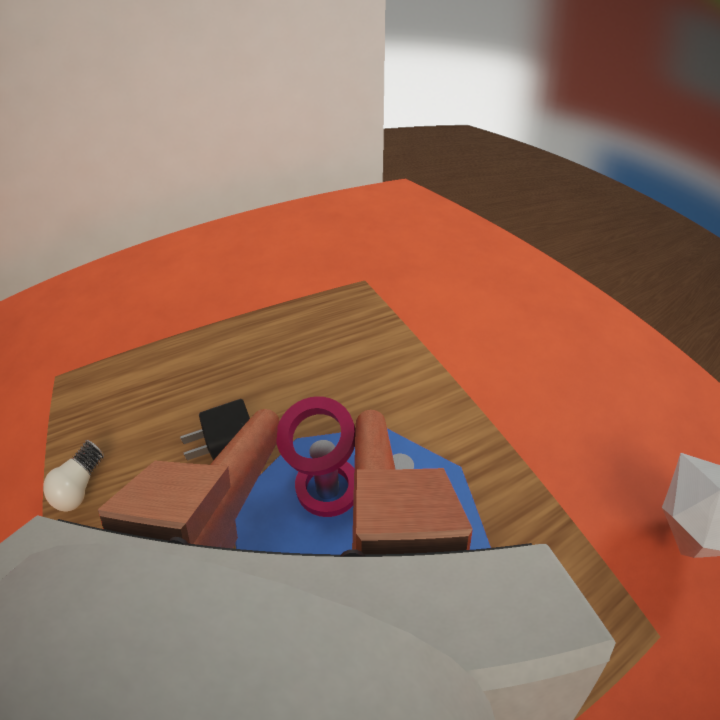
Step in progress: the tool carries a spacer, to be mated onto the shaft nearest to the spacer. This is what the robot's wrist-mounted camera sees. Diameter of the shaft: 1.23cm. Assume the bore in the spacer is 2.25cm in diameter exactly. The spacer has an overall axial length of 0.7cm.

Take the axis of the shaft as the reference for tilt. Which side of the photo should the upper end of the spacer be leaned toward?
The right.
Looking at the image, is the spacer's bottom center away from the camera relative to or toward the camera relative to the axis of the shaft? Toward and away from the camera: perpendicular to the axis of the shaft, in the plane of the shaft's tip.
toward
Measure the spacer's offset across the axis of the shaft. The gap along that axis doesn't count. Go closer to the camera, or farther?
Farther.
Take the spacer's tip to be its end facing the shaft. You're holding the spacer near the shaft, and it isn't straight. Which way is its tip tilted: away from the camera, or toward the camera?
away
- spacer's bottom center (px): [317, 438]
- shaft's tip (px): [322, 450]
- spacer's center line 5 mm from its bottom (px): [315, 434]
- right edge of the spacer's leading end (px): [356, 430]
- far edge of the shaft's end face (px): [321, 440]
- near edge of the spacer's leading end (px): [324, 474]
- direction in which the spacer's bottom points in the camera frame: [0.14, 0.51, 0.85]
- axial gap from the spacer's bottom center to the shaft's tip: 13.0 mm
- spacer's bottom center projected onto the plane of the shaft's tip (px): [320, 454]
